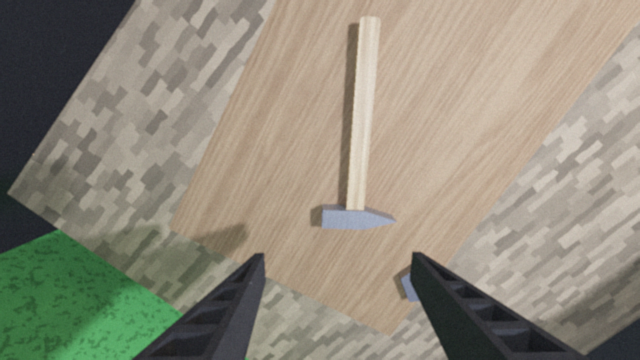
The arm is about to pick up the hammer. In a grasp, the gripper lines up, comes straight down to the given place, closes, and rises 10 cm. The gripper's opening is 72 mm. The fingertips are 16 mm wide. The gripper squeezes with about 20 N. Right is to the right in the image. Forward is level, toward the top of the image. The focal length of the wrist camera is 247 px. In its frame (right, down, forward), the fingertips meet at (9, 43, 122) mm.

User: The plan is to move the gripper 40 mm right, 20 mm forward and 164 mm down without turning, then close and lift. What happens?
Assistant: It's held firmly, and lifts cleanly.

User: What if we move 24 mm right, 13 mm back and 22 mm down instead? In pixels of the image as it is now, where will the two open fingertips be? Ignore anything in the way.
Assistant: (315, 264) and (435, 263)

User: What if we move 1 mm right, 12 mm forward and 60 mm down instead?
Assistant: (282, 203) and (382, 203)

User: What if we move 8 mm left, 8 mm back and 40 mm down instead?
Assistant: (266, 242) and (375, 241)

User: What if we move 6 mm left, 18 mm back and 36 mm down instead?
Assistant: (268, 259) and (378, 258)

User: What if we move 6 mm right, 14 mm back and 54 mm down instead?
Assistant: (290, 240) and (390, 239)

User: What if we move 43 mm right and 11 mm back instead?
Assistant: (350, 286) and (492, 285)

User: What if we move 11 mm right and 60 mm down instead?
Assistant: (296, 219) and (395, 218)
